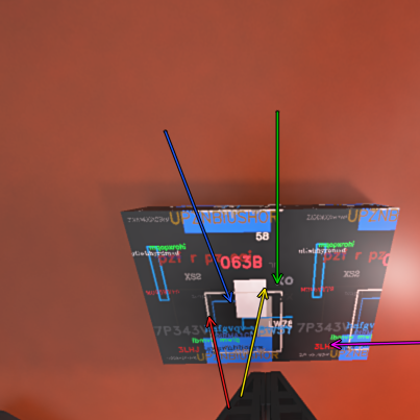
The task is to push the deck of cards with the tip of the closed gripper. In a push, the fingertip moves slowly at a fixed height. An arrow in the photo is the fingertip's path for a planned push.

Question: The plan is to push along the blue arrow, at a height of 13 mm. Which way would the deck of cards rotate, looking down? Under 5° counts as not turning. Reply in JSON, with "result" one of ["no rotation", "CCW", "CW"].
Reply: {"result": "CCW"}
